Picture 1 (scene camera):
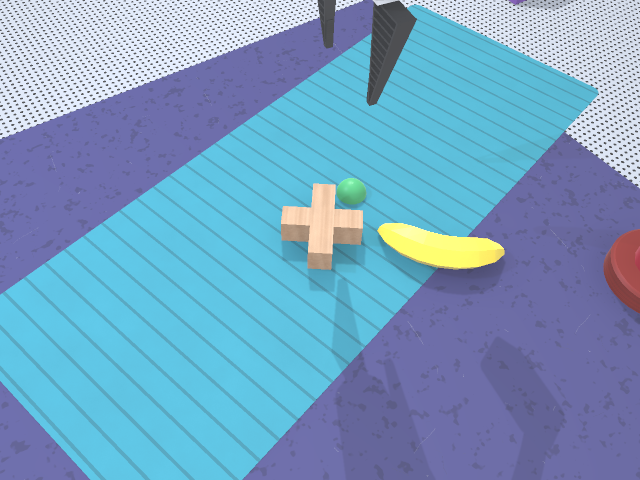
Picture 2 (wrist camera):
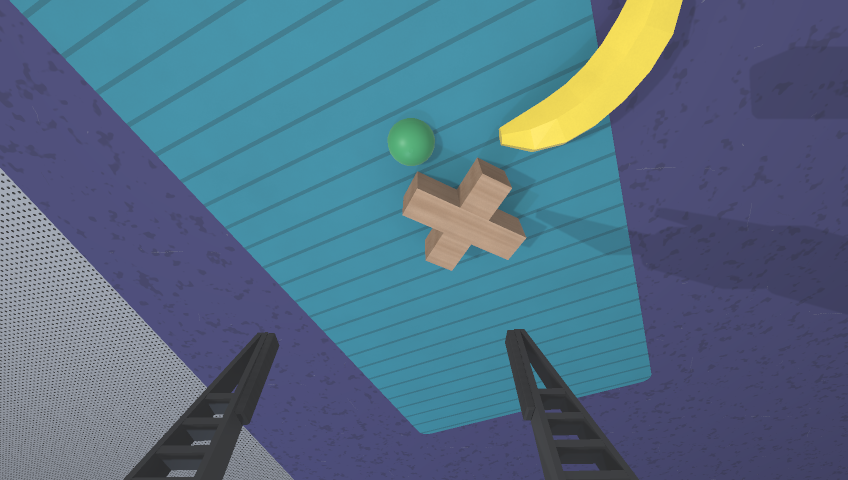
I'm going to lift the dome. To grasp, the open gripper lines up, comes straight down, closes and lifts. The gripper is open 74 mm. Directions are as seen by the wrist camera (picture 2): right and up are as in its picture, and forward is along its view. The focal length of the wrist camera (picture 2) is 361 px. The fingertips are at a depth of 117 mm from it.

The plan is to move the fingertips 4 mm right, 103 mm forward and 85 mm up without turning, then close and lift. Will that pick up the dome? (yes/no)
no
